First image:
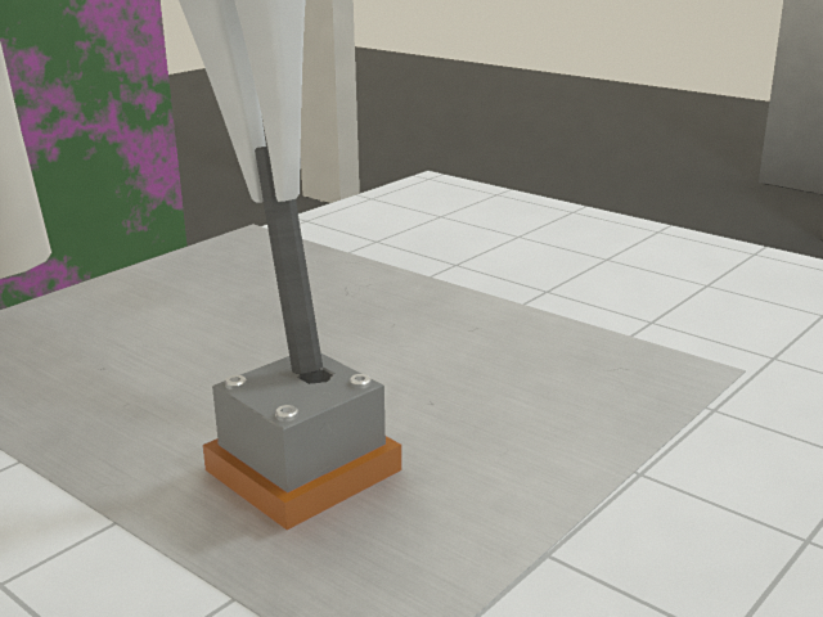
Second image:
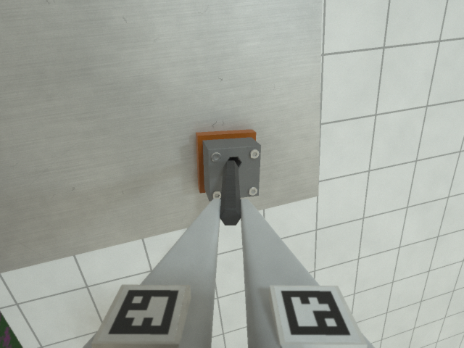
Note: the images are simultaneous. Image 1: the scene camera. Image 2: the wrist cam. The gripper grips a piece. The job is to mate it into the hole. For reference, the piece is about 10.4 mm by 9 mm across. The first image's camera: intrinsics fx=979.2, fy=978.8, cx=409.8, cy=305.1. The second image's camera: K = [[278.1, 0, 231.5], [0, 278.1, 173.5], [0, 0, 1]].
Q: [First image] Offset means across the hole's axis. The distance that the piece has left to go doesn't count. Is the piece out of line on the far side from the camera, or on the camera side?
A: On the far side from the camera, 1 mm.
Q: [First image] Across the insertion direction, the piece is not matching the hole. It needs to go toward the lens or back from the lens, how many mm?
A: Toward the lens, 1 mm.
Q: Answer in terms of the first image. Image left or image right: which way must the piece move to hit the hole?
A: Image right
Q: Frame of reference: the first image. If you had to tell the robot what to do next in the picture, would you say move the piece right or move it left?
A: I'd say move it right.
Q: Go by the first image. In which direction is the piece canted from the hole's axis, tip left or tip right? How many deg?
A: 6 degrees right
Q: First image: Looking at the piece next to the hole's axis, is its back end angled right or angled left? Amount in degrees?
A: 6 degrees left
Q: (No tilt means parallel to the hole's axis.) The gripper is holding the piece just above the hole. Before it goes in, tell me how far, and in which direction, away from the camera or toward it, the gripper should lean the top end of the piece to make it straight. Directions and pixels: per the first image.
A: 13 degrees, toward the camera
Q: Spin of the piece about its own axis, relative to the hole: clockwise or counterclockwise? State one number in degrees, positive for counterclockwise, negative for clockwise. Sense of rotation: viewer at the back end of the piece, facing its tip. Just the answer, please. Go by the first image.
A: 0
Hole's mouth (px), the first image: (316, 375)
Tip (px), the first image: (307, 371)
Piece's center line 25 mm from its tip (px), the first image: (295, 297)
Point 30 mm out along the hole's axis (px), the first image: (311, 292)
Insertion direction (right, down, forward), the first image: [0.01, 0.92, 0.40]
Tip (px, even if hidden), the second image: (230, 166)
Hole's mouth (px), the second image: (233, 163)
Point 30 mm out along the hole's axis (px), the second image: (246, 180)
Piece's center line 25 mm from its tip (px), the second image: (230, 179)
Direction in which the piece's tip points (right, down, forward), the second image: [0.00, -0.34, 0.94]
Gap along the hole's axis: 1 mm
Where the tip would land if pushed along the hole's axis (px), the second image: (230, 165)
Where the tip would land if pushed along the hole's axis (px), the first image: (308, 374)
